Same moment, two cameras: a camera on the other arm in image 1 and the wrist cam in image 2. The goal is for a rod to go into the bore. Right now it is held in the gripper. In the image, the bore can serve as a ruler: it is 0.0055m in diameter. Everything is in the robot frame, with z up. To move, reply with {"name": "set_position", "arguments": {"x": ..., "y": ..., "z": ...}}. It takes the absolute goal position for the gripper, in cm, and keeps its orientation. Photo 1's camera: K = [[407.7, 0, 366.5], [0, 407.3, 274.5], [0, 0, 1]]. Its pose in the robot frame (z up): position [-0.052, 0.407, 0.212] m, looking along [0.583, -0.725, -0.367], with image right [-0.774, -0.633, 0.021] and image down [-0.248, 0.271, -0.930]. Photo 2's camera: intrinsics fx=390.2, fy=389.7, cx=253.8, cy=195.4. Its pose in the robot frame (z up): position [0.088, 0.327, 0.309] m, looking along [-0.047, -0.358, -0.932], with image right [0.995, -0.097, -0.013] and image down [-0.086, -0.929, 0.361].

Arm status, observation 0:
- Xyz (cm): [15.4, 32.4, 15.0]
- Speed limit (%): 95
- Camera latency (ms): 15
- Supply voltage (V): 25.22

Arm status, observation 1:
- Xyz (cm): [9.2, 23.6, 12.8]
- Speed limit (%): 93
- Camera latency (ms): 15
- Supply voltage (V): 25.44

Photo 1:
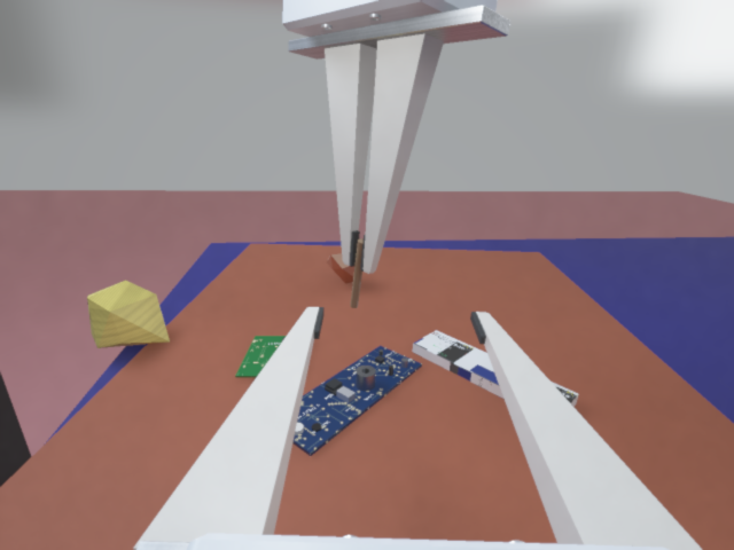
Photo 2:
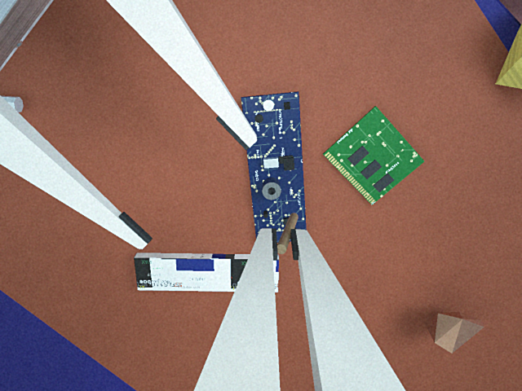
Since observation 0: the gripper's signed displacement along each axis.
[-6.2, -8.8, -2.2]

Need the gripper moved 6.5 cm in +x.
{"name": "set_position", "arguments": {"x": 15.7, "y": 23.6, "z": 12.8}}
